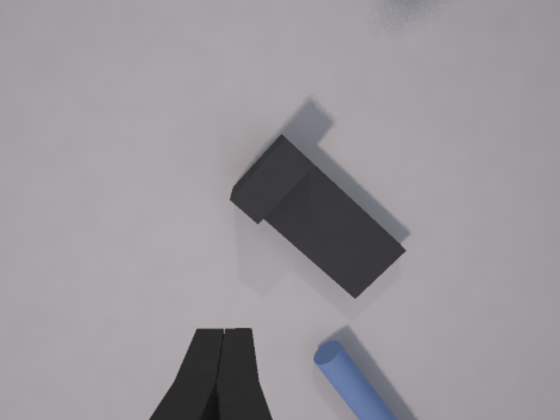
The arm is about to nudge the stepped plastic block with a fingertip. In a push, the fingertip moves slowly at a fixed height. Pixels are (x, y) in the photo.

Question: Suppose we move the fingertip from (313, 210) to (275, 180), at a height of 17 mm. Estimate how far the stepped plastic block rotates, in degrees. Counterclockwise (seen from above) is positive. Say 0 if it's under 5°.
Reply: 0
